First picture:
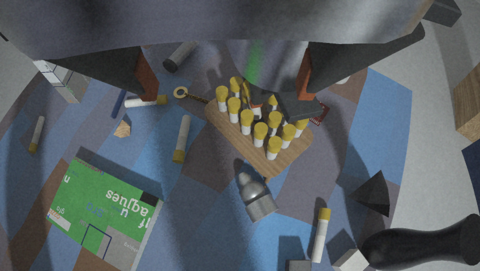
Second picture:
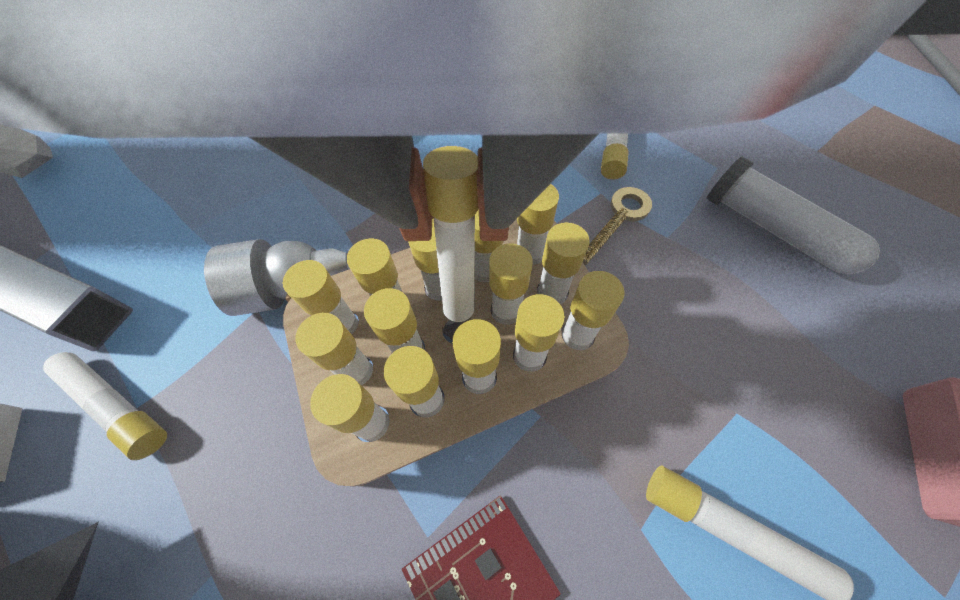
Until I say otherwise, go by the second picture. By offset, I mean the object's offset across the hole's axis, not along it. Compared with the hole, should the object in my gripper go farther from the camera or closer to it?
It should go closer to the camera.
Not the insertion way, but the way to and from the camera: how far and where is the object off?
3 mm too far from the camera
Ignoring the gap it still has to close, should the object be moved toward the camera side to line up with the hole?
Yes
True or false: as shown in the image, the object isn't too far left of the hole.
True
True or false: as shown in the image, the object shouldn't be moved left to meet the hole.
False
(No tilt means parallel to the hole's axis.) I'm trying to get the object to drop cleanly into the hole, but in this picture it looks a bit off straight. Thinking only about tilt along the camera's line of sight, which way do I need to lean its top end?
Toward the camera
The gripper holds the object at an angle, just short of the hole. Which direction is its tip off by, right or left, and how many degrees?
Left, 4 degrees
